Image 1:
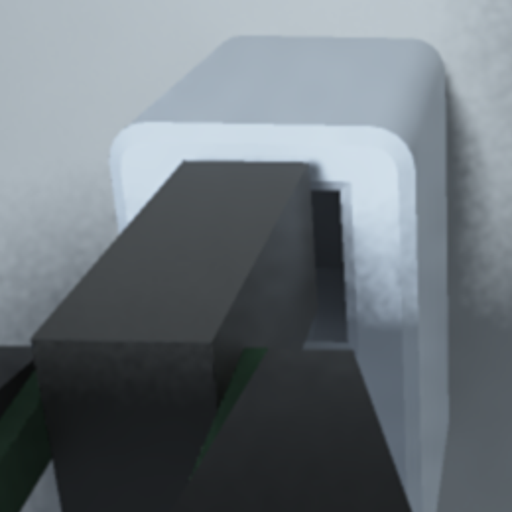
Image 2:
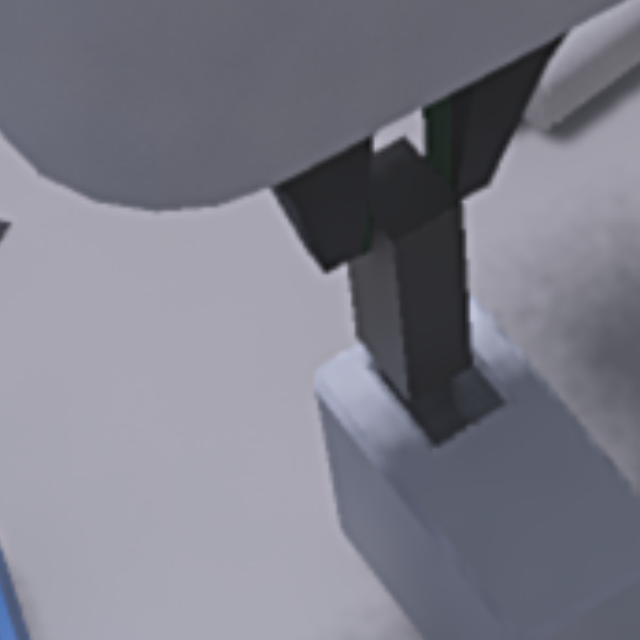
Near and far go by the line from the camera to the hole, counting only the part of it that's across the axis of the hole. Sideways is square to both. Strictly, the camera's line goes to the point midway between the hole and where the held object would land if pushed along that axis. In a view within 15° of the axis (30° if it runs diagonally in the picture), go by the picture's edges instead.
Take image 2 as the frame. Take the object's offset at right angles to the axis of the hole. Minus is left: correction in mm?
3.7 mm

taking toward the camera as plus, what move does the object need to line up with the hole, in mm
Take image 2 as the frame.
+4.1 mm

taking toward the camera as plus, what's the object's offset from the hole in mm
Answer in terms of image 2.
-4.1 mm
